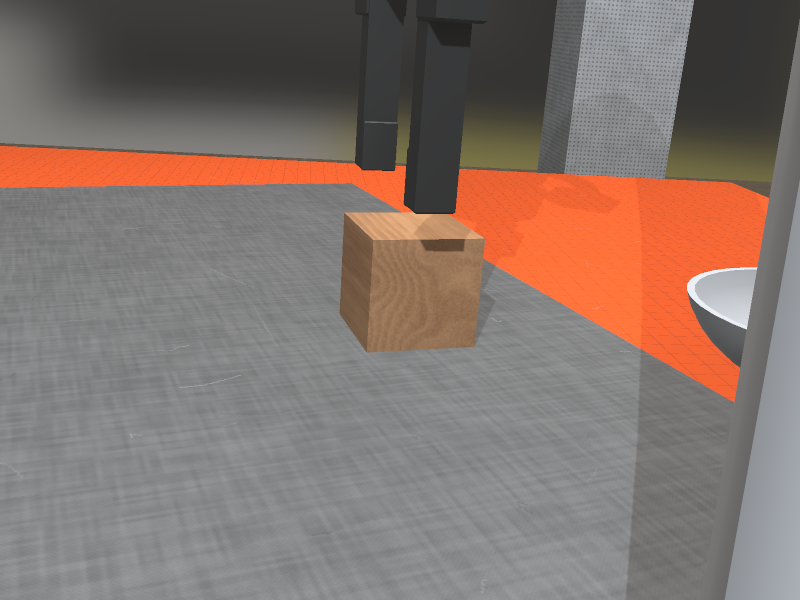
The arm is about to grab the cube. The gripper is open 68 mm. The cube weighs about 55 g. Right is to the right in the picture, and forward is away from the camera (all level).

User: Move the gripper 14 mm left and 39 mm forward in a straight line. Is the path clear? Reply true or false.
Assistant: true
